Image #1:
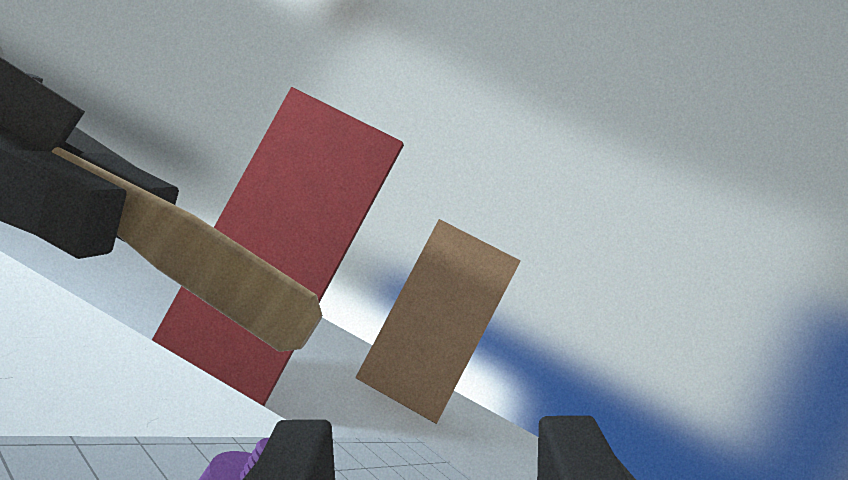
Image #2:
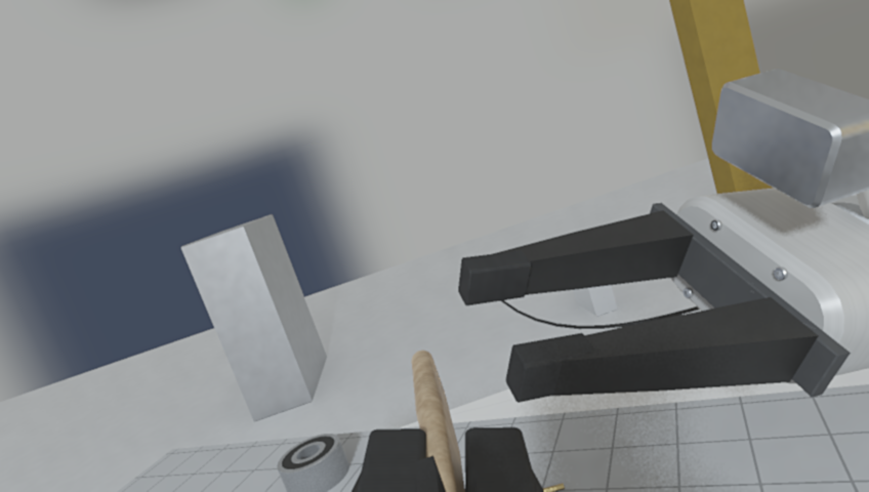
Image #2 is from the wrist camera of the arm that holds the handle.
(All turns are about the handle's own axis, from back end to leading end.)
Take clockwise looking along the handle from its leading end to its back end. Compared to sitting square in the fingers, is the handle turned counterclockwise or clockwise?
clockwise
